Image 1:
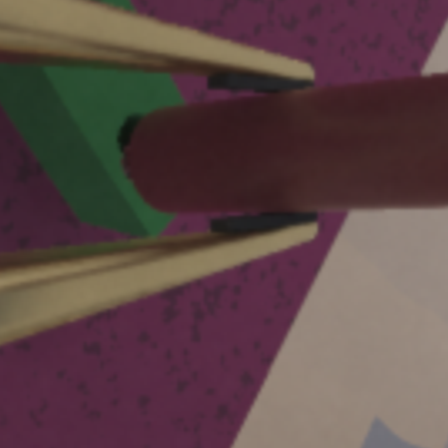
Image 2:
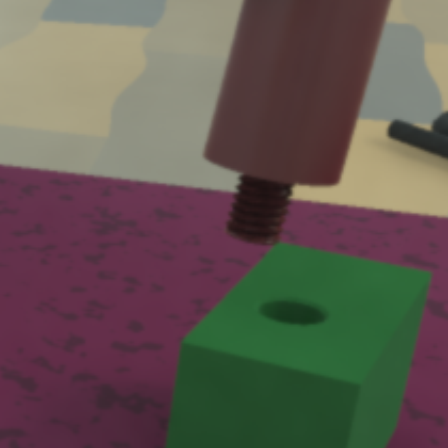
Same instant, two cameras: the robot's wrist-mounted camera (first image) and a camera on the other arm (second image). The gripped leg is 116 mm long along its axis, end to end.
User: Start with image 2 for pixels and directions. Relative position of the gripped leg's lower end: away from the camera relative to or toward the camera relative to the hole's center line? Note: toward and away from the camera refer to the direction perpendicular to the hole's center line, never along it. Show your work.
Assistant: Image 2: tip at (251, 237), hole at (291, 310)
Image 1: tip at (137, 162), hole at (137, 138)
Let g be the gap along the axis, d the offset away from image 2's camera, and s the offset to the right in image 2
s ≈ -8.8 mm
In image 2 it looks 11.6 mm out along the axis: 0.93 g + 0.37 d + 0.01 s = 11.6
In image 1 it looks 0.6 mm out along the axis: 0.62 g - 0.67 d + 0.41 s = 0.6
Solving: g = 11.0 mm, d = 3.9 mm
=> Away
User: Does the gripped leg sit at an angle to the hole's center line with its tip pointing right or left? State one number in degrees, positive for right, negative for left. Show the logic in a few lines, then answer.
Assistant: Tip at (251, 237)
30 mm back along its center line: (298, 63)
If it were straight, that would be at (280, 64)
The difference has a component of 18.0 px right
At about 6.3 px/mm, that's 18.0 / 6.3 = 2.9 mm
Its rear end leans asin(2.9 / 30) = 6° that way, so its tip points left
=> -6
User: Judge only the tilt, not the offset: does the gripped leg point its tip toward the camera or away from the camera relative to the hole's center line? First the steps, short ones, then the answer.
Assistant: If it were straight, the gripped leg would be seen about 71° from end-on
It's seen about 77° from end-on
Its rear end leans 77 - 71 = 6° away from the camera, so its tip points toward the camera
=> Toward
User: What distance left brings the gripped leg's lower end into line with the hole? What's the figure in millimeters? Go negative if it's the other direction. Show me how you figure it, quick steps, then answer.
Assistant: Tip at (251, 237), hole at (291, 310)
Gap along the axis ≈ 11.0 mm
Pushed straight in, it lands at (241, 295)
Its miss has a component of 51.9 px left
Scale that way ≈ 5.9 px/mm
Offset = 51.9 / 5.9 = 8.8 mm
=> -8.8
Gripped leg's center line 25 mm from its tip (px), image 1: (209, 157)
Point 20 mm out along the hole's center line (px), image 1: (191, 145)
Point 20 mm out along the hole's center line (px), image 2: (312, 200)
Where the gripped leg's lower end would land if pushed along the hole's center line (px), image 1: (109, 158)
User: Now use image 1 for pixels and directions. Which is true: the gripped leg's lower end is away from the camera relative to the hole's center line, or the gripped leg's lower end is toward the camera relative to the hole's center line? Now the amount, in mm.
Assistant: Toward, 7.8 mm
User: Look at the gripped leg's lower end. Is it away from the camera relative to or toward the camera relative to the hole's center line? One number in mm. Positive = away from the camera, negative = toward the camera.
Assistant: -7.8
